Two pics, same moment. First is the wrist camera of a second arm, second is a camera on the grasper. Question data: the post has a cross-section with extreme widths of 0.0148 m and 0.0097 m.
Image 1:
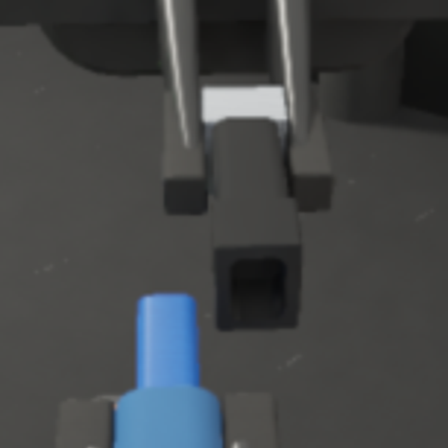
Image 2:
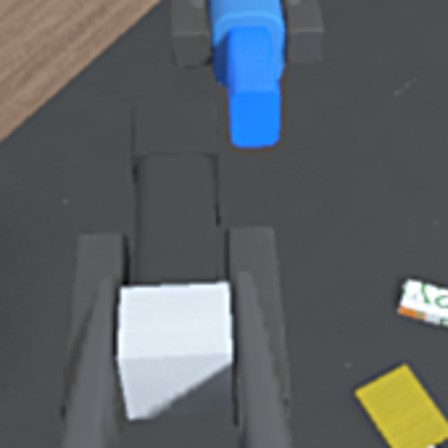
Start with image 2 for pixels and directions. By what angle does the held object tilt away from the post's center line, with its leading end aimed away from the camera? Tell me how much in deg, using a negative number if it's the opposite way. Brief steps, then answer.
If it were straight, the held object would be seen about 43° from end-on
It's seen about 45° from end-on
Its back end leans 45 - 43 = 2° further from the camera, so its leading end points nearer to the camera
Answer: -2

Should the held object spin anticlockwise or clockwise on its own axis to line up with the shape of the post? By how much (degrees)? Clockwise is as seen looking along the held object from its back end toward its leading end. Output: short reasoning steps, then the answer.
Across its leading end, its midline runs from [137, 142] to [216, 139]
Matched to the post, that would run from [137, 142] to [216, 139]
So it's rolled about 0°
Answer: 0°

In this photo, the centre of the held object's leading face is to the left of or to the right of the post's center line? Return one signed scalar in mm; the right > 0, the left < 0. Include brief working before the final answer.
Leading end at [176, 141], post at [255, 119]
Gap along the axis ≈ 6.9 mm
Pushed straight on, it lands at [176, 117]
Its miss has a component of 78.7 px to the left
Scale that way ≈ 4.96 px/mm
Offset = 78.7 / 4.96 = 15.9 mm
Answer: -15.9
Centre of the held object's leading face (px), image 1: [257, 290]
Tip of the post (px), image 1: [168, 325]
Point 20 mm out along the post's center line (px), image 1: [167, 248]
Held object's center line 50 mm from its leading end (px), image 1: [243, 134]
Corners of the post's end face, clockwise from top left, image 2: [231, 91], [280, 90], [277, 145], [231, 146]
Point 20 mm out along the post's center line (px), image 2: [263, 189]
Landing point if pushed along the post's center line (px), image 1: [260, 317]
